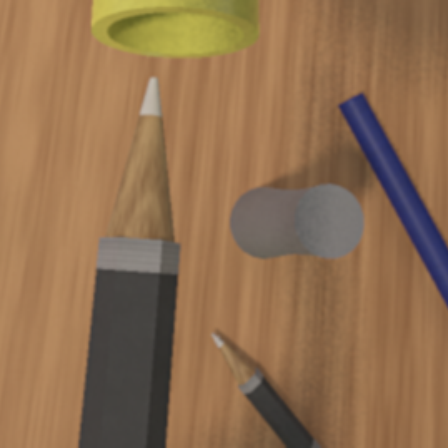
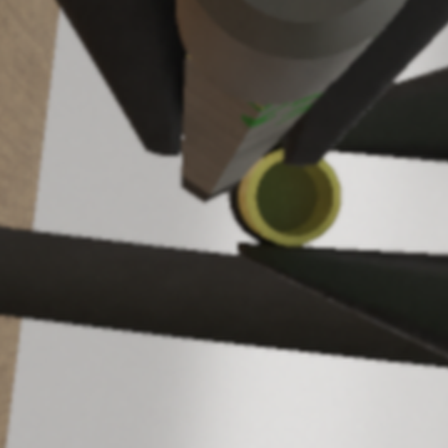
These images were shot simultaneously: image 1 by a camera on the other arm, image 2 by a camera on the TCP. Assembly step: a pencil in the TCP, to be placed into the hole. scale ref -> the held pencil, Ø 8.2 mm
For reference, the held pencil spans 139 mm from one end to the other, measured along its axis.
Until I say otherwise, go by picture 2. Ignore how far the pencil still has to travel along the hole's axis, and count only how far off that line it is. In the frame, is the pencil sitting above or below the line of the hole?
Above

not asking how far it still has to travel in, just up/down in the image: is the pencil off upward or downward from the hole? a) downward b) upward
b

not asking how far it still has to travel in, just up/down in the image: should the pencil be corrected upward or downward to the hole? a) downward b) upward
a

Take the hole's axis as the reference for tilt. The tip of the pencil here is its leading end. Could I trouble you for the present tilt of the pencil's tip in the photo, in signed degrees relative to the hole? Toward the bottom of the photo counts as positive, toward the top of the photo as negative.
+2.8°

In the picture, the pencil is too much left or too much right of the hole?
Too much left

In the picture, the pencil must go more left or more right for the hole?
More right

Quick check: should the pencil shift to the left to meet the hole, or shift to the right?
It should shift to the right.
